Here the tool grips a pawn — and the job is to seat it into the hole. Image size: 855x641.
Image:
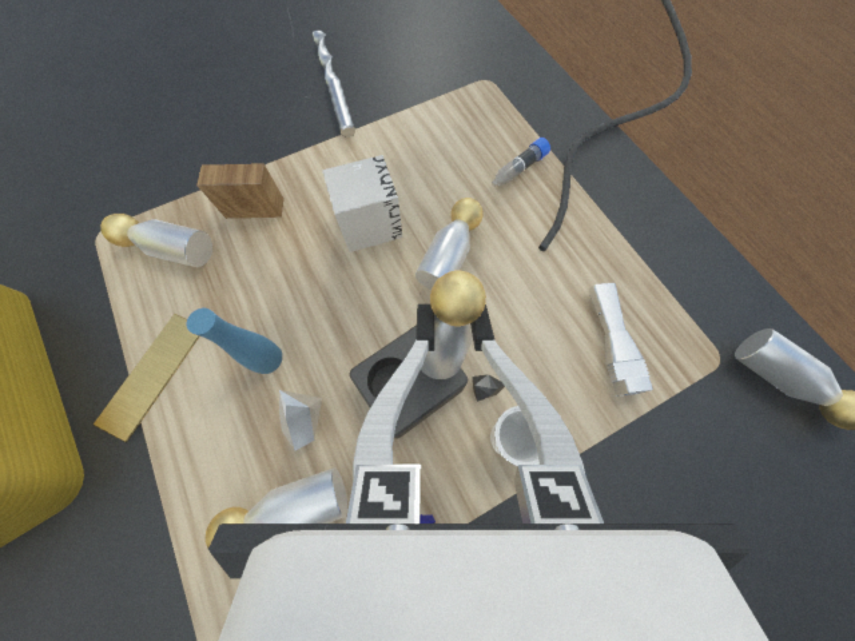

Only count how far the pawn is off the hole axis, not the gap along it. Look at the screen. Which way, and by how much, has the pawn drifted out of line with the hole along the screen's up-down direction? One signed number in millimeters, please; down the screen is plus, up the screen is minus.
-10.4 mm

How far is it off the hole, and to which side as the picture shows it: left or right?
28.4 mm to the right

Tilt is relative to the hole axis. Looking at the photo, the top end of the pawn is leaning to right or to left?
right

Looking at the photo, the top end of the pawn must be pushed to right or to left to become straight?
left

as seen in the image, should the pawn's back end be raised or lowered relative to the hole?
it should be lowered.
